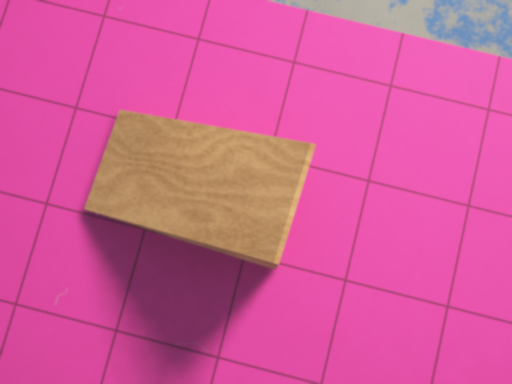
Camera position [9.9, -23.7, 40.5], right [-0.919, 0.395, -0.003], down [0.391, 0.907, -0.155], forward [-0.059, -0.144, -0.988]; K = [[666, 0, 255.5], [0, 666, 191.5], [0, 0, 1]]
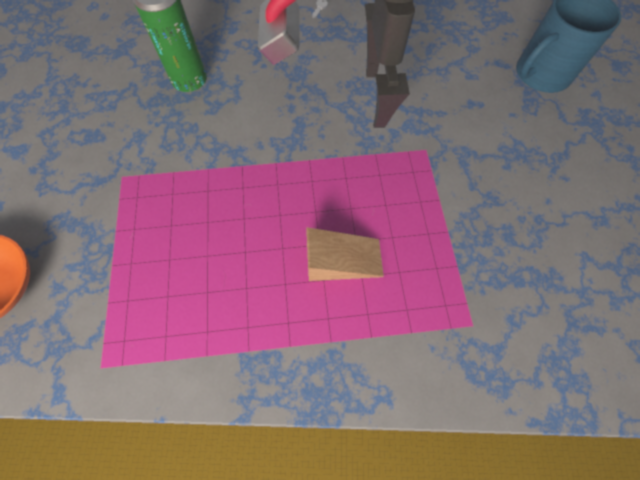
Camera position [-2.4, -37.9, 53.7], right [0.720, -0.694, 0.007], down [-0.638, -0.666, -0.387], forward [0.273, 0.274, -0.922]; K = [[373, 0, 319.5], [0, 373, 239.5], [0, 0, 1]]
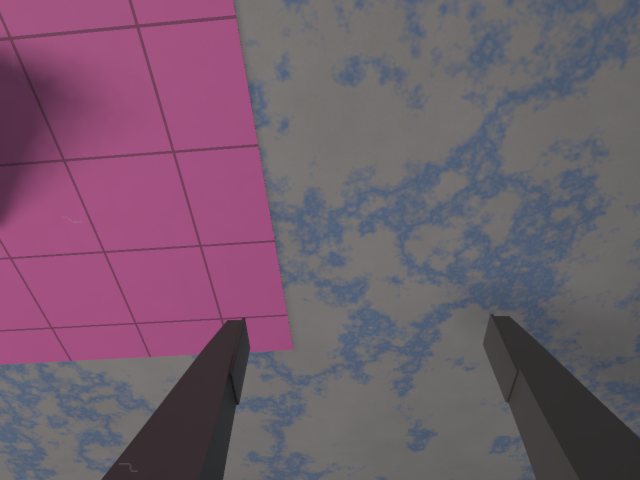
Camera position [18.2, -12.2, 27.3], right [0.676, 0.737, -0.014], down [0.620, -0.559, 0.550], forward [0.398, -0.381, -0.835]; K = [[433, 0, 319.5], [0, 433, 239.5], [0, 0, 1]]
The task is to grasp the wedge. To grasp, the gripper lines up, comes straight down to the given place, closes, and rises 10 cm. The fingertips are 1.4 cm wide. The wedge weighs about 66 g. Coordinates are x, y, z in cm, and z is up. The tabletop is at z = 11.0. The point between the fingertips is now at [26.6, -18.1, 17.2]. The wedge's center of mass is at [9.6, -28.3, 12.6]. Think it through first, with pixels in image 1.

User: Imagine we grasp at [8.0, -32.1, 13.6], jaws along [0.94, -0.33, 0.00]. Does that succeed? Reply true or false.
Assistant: Open fingertips: [128, 98] and [312, 85]
Their height above the table: 2.6 cm
Way in: clear.
Between the pads: nothing. They close 0.7 cm to the side of it.
Answer: false
